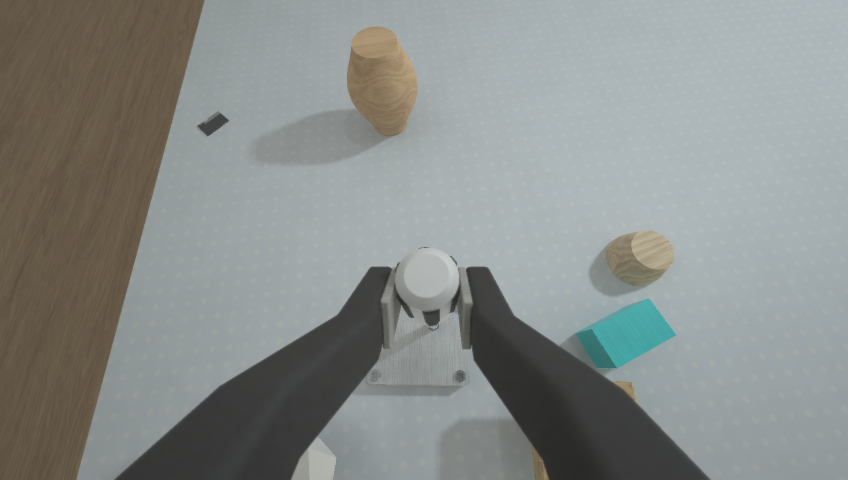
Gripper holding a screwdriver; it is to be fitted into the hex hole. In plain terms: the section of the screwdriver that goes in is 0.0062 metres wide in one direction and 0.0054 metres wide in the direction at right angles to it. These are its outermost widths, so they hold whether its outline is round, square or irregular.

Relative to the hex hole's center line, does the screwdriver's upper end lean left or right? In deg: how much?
0 degrees
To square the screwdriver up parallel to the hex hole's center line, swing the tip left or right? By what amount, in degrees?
0 degrees
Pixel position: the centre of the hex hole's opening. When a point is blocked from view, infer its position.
[433, 325]
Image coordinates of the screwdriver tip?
[433, 324]
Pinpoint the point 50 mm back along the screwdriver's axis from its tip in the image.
[431, 312]
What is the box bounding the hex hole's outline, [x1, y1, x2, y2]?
[428, 320, 437, 330]
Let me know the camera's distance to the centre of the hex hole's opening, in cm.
20.9 cm
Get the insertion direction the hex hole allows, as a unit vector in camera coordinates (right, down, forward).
[0.02, 0.39, 0.92]
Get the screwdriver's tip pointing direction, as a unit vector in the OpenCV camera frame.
[0.02, 0.39, 0.92]
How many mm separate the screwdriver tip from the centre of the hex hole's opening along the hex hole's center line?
Can't tell exactly from nearly end-on: probably 0 to 19 mm. A look from the side would settle it.
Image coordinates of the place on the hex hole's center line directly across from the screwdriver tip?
[433, 324]
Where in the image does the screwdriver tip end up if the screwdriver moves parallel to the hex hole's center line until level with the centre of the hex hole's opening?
[433, 325]
